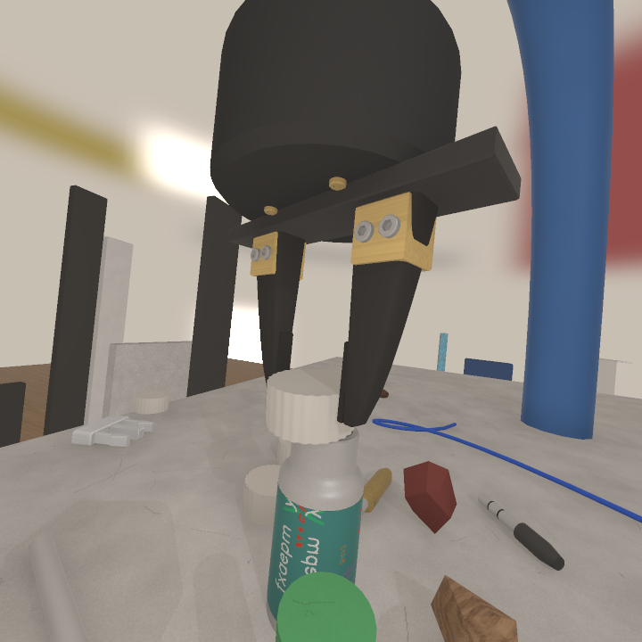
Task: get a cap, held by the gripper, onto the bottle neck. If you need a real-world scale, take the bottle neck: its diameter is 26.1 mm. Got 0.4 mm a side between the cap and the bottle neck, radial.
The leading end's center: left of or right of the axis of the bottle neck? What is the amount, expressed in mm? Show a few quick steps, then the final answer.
Leading end at (310, 421), bottle neck at (326, 427)
Gap along the axis ≈ 4.5 mm
Pushed straight on, it lands at (309, 433)
Its miss has a component of 15.9 px left
Scale that way ≈ 2.63 px/mm
Offset = 15.9 / 2.63 = 6.0 mm
Answer: 6.0 mm left

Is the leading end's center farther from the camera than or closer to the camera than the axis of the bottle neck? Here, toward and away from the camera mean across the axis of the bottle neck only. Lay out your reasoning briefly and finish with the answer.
Leading end at (310, 421), bottle neck at (326, 427)
Gap along the axis ≈ 4.5 mm
Pushed straight on, it lands at (309, 433)
Its miss has a component of 7.3 px closer to the camera
Scale that way ≈ 1.01 px/mm
Offset = 7.3 / 1.01 = 7.2 mm
Answer: Closer

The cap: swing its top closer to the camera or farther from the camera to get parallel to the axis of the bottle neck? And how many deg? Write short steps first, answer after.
If it were straight, the cap would be seen about 71° from end-on
It's seen about 65° from end-on
Its top leans 71 - 65 = 6° closer to the camera, so its leading end points farther from the camera
Answer: 6° farther

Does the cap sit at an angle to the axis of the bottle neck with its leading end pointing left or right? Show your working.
Leading end at (310, 421)
10 mm back along its center line: (311, 394)
If it were straight, that would be at (313, 394)
The difference has a component of 1.3 px left
At about 2.72 px/mm, that's 1.3 / 2.72 = 0.5 mm
Its top leans asin(0.5 / 10) = 3° that way, so its leading end points right
Answer: Right
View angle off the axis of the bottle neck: 70°
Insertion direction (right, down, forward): [-0.10, 1.00, -0.01]
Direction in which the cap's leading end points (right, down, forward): [-0.05, 1.00, 0.09]
